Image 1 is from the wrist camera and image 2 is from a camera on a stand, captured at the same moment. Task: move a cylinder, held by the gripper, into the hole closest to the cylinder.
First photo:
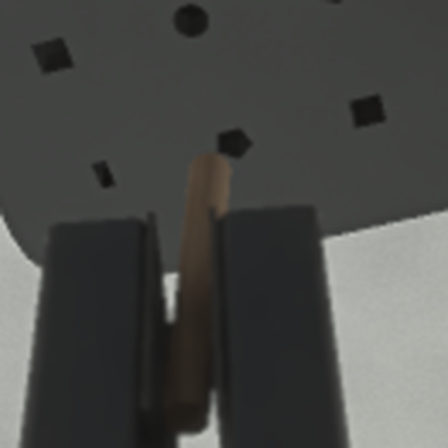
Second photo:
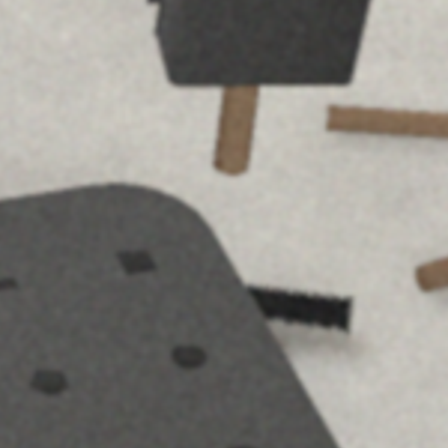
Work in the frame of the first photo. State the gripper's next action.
Swing the cylinder's rear end 2 deg right, pivoting on its tip. Shift the cylinder 0.0030 m left and 0.0007 m farther from the camera. Then push it straight in.
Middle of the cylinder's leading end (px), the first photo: (210, 169)
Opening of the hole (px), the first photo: (191, 20)
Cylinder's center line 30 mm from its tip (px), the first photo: (191, 356)
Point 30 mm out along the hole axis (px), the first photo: (183, 150)
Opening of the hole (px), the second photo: (188, 356)
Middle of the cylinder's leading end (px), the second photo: (230, 164)
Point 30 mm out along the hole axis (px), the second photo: (219, 176)
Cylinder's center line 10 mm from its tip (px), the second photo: (240, 97)
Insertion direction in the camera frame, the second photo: [-0.07, 0.76, 0.64]
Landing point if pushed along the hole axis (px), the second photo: (195, 373)
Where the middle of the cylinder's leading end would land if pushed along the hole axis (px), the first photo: (215, 17)
